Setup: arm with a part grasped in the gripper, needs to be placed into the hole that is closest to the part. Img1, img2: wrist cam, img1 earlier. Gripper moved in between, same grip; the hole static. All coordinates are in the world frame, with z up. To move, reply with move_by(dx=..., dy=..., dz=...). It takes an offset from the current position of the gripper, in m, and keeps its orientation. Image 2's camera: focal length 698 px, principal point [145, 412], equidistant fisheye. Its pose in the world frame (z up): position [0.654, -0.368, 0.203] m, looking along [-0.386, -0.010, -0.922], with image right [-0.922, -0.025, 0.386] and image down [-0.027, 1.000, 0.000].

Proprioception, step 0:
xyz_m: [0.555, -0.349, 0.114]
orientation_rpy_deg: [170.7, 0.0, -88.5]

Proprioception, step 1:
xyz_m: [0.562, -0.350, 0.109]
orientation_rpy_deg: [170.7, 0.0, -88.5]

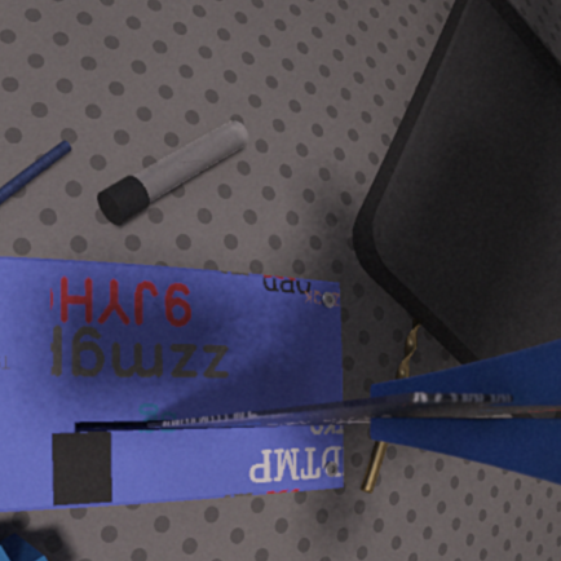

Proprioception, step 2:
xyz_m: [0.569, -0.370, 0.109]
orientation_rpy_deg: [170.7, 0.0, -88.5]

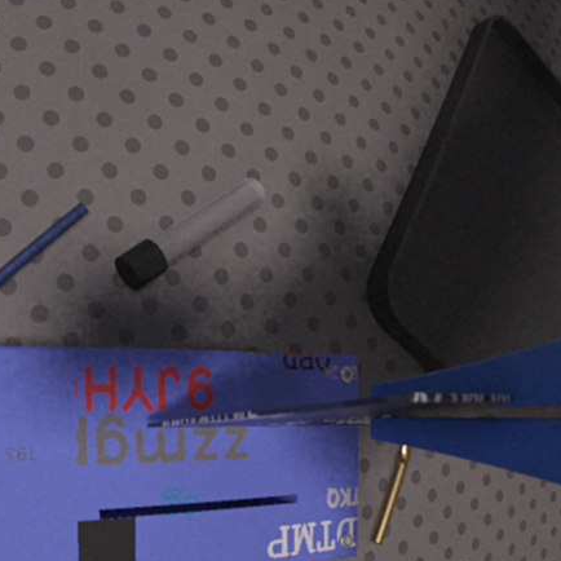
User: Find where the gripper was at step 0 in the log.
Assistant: [0.555, -0.349, 0.114]
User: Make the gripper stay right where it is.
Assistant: move_by(dx=0.000, dy=0.000, dz=0.000)
